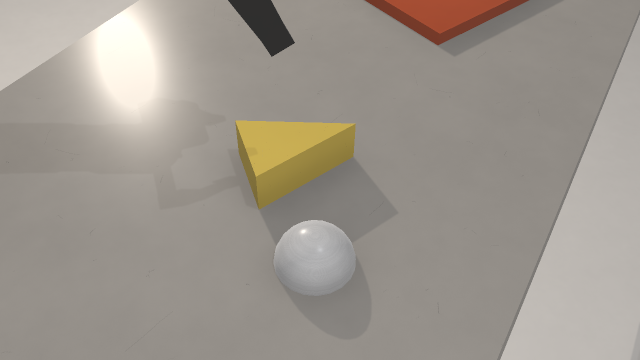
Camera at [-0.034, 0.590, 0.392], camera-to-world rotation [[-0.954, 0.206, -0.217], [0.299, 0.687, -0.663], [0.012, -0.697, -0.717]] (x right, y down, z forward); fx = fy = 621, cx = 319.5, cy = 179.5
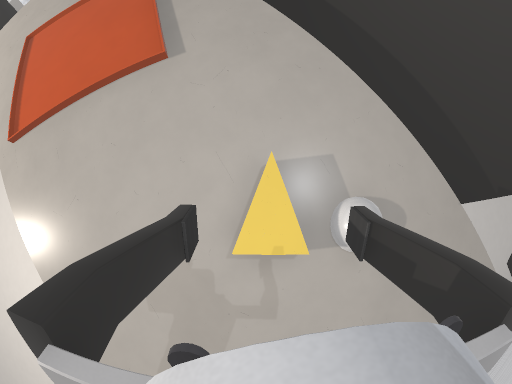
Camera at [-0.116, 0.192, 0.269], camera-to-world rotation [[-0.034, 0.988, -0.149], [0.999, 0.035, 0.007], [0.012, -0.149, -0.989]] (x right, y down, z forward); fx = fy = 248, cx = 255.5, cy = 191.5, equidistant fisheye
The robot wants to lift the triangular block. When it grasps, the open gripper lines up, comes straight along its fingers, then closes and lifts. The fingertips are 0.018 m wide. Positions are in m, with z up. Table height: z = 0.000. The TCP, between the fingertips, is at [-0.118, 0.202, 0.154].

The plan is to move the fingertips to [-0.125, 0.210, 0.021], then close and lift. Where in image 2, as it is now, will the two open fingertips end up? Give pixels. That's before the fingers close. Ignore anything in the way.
[234, 219] and [306, 220]

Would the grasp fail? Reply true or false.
false
